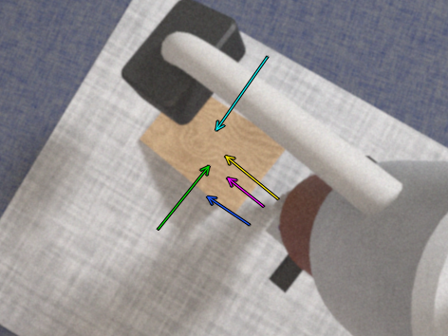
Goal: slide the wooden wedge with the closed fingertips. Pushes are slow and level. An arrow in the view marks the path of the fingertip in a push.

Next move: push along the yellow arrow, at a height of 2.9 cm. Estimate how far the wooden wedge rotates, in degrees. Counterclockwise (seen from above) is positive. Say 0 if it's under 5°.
0

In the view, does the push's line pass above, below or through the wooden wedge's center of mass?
Through it

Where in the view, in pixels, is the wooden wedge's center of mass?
(218, 152)
